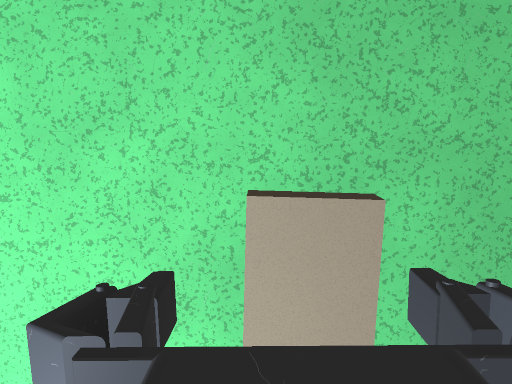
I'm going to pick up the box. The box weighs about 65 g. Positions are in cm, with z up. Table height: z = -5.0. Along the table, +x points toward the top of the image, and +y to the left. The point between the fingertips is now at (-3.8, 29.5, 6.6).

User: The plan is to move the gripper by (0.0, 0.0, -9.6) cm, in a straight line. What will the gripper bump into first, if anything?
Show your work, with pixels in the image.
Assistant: Path of the gripper's tip: (291, 295) to (281, 235)
Height above the table: 11.6 cm to 2.0 cm
After 9.0 cm, a finger hits the box at (357, 253).
Answer: The box

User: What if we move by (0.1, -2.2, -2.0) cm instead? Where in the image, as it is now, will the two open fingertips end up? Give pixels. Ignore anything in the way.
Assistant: (231, 278) and (439, 275)

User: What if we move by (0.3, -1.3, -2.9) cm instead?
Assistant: (214, 267) and (412, 264)

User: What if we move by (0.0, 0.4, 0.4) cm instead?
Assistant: (163, 300) and (400, 298)

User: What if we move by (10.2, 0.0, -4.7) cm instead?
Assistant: (190, 63) and (385, 58)
